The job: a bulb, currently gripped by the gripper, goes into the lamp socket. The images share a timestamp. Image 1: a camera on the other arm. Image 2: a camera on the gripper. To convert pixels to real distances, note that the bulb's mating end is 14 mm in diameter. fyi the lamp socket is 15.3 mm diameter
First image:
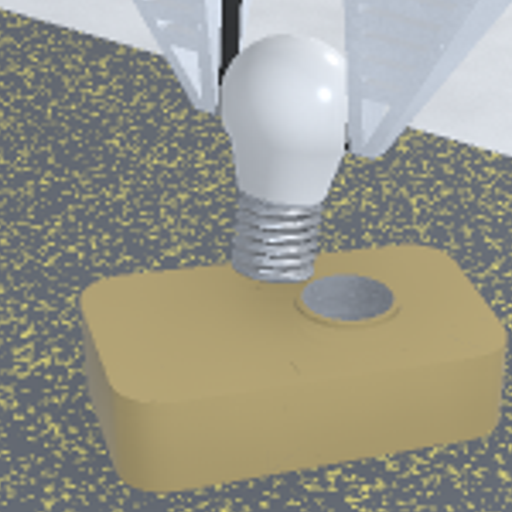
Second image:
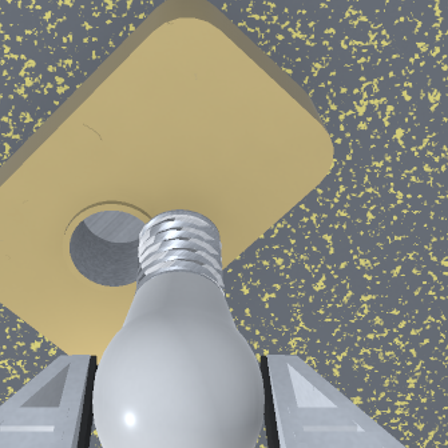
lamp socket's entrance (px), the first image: (348, 297)
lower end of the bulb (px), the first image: (272, 269)
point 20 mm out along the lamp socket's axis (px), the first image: (351, 192)
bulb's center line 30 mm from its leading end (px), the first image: (293, 96)
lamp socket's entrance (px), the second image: (112, 249)
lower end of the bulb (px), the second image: (180, 238)
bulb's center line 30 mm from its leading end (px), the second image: (178, 404)
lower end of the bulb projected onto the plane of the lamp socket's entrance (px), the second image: (180, 226)
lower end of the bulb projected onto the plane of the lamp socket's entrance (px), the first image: (272, 289)
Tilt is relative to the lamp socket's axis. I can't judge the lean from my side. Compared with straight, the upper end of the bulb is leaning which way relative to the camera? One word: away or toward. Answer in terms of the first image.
away
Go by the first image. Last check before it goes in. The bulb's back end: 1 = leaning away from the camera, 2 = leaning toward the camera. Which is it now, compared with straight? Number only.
1
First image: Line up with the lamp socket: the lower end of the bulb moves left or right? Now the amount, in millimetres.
right, 12.6 mm
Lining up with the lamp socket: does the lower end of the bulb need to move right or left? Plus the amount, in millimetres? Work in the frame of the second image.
left, 11.4 mm
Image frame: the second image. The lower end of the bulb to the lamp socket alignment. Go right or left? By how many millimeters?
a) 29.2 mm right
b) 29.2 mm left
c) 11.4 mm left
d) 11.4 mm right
c
